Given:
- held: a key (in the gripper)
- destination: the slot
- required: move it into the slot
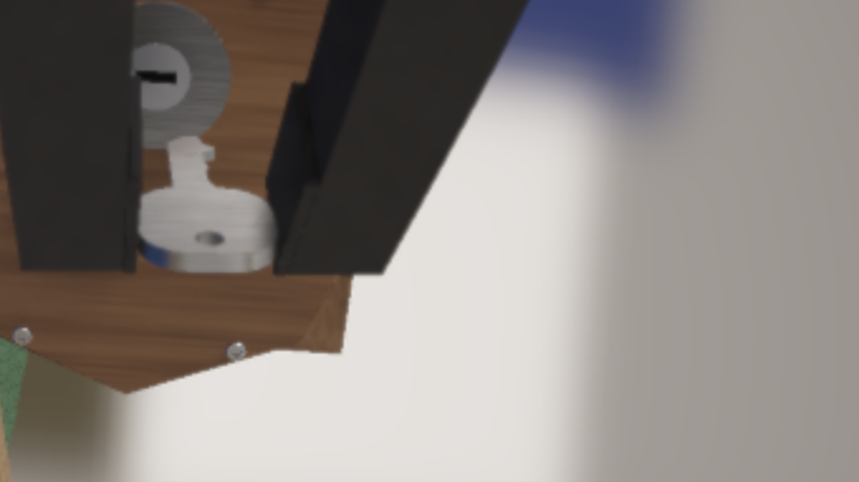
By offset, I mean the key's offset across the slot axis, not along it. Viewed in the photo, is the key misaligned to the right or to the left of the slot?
Right

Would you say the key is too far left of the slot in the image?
No

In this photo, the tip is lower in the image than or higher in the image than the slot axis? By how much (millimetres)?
lower, 6.3 mm

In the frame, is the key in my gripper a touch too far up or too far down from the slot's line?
down

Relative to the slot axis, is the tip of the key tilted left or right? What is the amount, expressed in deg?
left, 5°

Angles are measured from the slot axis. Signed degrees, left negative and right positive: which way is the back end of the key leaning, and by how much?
+5°

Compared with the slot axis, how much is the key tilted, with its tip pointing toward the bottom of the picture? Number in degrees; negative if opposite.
-12

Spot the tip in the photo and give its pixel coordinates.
x=189, y=141

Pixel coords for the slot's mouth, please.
x=156, y=77

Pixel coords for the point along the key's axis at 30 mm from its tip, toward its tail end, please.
x=205, y=227

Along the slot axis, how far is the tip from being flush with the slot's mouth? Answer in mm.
Can't tell exactly from nearly end-on: roughly 21 to 40 mm. A look from the side would help.

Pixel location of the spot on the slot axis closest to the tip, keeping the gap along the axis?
x=148, y=103
